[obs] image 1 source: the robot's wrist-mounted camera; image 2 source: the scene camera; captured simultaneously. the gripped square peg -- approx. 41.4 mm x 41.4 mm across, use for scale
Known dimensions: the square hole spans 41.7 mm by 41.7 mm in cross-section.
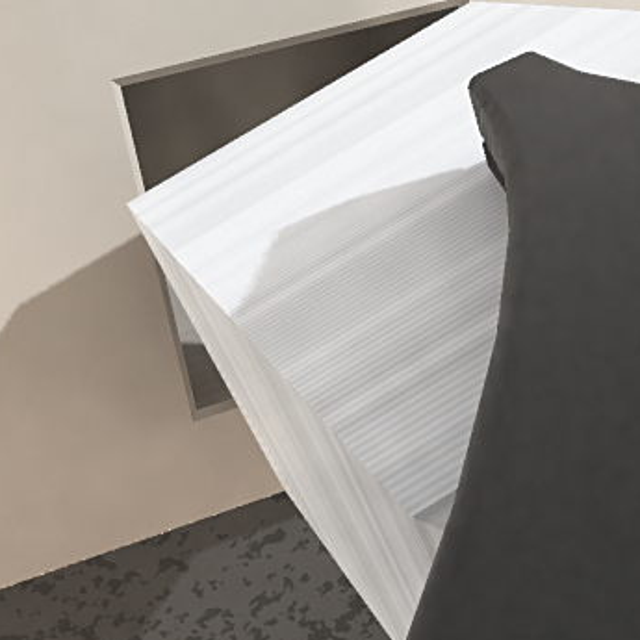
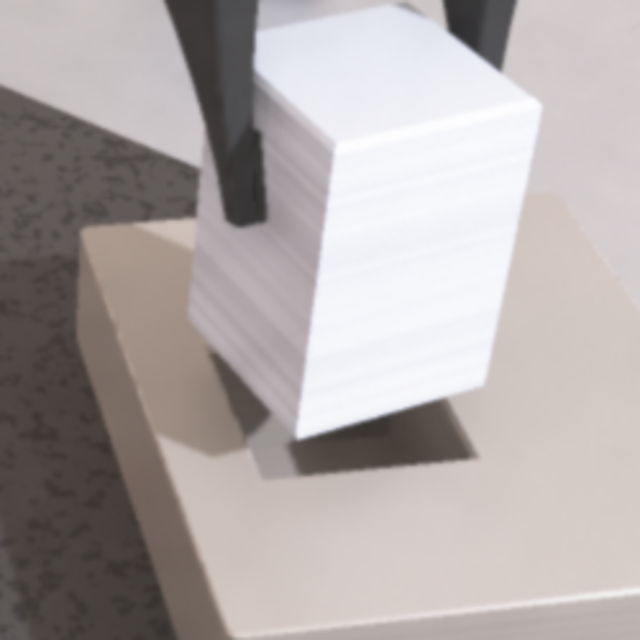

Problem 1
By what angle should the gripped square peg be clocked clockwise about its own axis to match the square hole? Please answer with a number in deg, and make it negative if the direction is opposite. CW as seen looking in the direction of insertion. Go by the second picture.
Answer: 15
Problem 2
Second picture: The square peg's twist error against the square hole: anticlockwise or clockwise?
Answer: The twist error is anticlockwise.
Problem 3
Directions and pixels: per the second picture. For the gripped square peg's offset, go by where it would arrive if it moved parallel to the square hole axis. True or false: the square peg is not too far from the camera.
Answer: True
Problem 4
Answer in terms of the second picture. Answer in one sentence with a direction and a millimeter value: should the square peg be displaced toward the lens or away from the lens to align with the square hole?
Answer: It should be displaced 1.0 mm away from the lens.
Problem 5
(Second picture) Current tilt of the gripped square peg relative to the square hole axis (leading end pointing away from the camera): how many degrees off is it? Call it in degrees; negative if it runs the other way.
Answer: 0
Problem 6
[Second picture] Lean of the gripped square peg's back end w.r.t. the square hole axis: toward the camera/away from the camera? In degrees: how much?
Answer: 0 degrees
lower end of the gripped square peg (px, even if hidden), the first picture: (362, 267)
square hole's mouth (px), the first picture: (321, 223)
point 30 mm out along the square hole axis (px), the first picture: (442, 301)
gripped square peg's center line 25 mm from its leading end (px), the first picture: (480, 346)
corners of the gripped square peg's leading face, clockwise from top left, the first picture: (139, 205), (458, 18), (536, 316), (283, 470)
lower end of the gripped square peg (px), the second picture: (332, 356)
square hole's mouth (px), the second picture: (337, 401)
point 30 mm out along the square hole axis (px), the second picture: (356, 272)
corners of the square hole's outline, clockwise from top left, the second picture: (209, 349), (405, 332), (473, 456), (263, 477)
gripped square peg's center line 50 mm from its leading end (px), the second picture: (366, 126)
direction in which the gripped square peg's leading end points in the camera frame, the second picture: [-0.04, 0.75, 0.66]
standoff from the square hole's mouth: 11.1 mm
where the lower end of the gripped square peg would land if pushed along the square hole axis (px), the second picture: (325, 402)
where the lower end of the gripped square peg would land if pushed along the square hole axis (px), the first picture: (324, 242)
